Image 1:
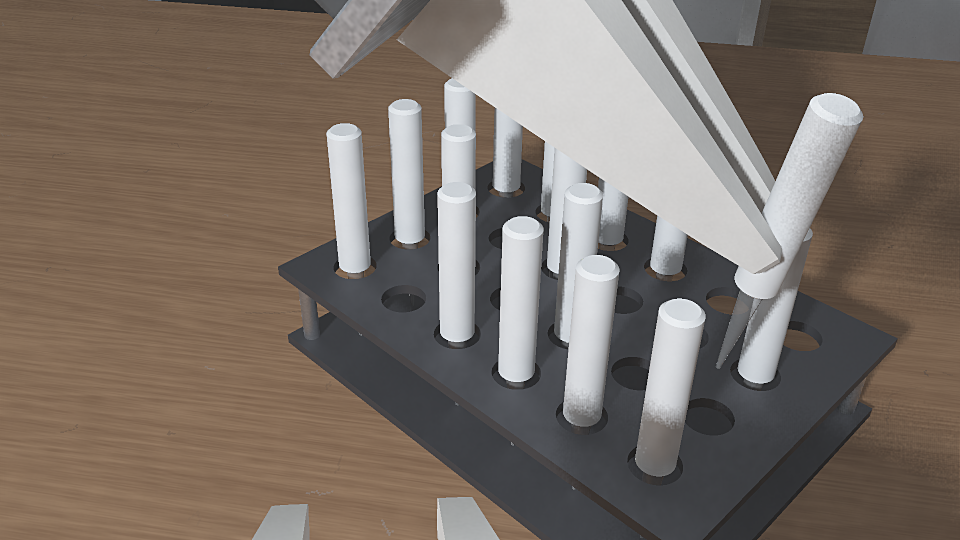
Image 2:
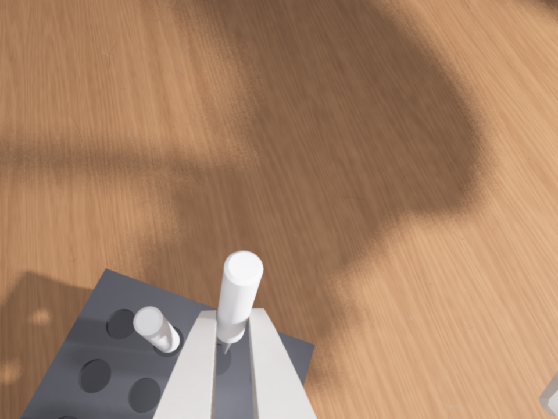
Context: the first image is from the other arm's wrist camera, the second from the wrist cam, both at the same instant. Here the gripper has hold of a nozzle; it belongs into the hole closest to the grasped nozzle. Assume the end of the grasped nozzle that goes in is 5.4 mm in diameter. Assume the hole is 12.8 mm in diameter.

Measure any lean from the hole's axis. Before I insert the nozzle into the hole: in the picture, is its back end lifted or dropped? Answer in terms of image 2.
Lifted
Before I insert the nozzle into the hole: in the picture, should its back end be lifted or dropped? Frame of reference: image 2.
Dropped
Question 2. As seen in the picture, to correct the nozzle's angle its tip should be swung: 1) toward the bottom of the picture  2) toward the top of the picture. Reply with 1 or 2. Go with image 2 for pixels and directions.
2
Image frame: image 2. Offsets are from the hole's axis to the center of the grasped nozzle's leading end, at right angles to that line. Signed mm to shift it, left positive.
4 mm
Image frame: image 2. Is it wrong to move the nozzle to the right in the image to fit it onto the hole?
Yes
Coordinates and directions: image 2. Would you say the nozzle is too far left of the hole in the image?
No
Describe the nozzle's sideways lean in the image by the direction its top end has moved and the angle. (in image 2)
Right, 5°
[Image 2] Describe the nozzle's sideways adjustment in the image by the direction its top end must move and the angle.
Left, 5°
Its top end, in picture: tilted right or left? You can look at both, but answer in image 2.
right
